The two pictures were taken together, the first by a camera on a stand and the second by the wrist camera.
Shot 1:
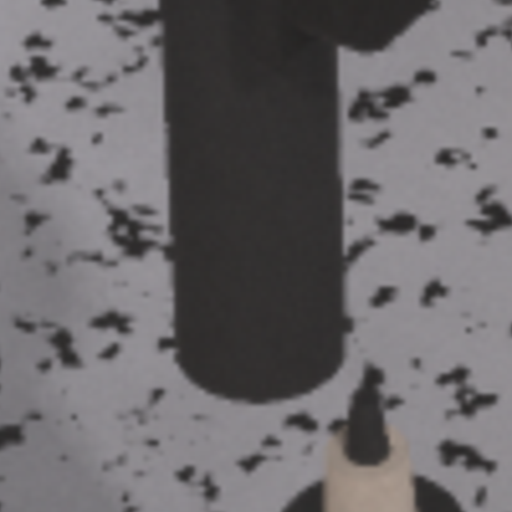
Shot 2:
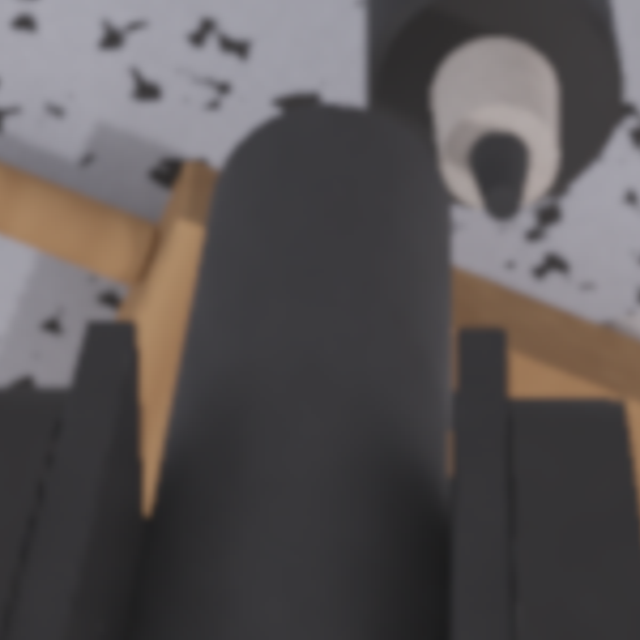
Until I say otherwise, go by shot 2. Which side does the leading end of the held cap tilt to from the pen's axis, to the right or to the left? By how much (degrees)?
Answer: right, 1°

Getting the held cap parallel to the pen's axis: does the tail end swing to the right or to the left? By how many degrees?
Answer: right, 1°

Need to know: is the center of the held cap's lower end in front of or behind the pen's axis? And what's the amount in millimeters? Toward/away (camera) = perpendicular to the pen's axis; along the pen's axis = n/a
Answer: 0 mm

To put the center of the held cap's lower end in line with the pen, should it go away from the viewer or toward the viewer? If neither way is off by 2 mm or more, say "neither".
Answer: neither

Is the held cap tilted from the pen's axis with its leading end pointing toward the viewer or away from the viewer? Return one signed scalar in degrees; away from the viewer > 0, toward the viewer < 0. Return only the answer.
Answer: 3
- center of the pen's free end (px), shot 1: (364, 397)
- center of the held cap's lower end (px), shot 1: (261, 352)
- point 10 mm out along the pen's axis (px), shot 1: (359, 287)
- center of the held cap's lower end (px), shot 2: (331, 216)
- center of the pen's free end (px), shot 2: (502, 203)
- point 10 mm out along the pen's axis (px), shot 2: (510, 302)
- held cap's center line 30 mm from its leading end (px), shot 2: (300, 520)
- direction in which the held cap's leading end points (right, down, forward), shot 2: [0.02, -0.52, 0.85]
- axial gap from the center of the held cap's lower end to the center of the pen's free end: 1 mm
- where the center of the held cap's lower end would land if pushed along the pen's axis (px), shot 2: (331, 211)
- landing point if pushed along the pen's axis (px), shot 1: (261, 357)
